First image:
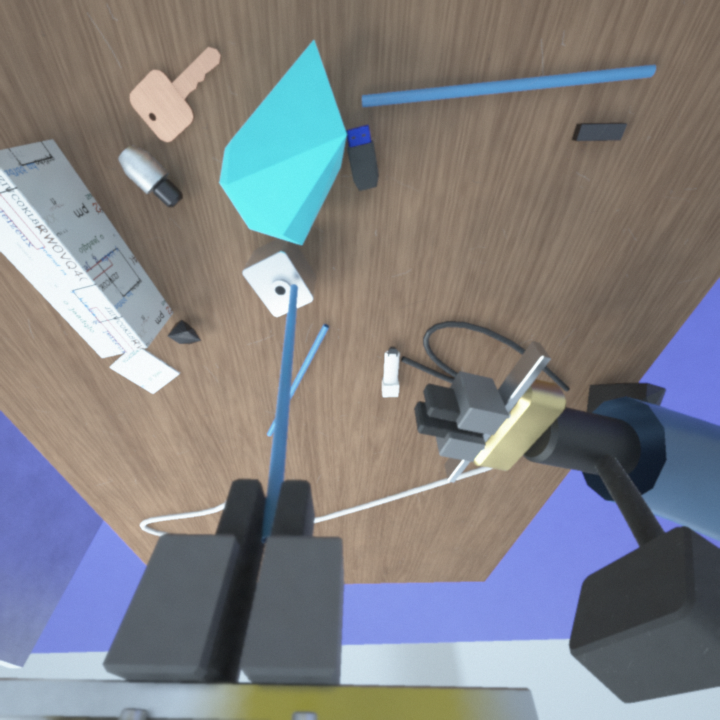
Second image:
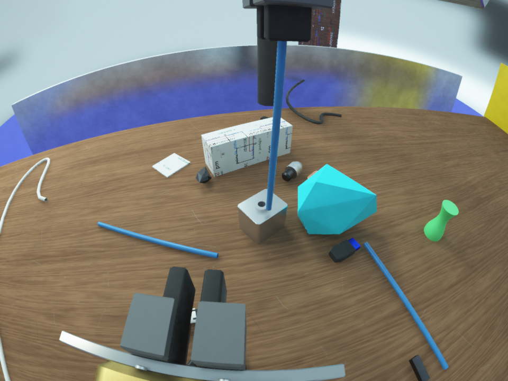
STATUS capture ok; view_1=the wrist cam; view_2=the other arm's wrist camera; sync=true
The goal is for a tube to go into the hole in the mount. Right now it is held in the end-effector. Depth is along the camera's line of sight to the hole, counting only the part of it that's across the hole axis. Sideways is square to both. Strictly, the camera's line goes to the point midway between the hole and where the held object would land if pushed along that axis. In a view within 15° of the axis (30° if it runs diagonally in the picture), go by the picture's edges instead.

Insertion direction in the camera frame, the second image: [0.00, 0.74, 0.67]
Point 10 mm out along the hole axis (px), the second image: (261, 196)
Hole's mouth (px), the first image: (280, 290)
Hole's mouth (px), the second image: (261, 204)
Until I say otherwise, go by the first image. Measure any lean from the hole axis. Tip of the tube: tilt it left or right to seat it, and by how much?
Right by 4°
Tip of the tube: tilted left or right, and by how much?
Left by 4°
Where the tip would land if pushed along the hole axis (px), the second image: (268, 210)
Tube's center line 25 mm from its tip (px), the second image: (270, 189)
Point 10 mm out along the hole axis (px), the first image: (278, 298)
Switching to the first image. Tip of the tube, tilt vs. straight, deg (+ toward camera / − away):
-2°
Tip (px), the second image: (268, 208)
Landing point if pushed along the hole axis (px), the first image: (294, 285)
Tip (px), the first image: (294, 287)
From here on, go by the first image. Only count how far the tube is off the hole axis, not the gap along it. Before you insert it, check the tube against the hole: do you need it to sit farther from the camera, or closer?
Farther
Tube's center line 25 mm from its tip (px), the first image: (292, 307)
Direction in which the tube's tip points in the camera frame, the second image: [-0.02, 0.69, 0.73]
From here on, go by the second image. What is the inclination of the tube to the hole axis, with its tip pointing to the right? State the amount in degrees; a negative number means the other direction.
-1
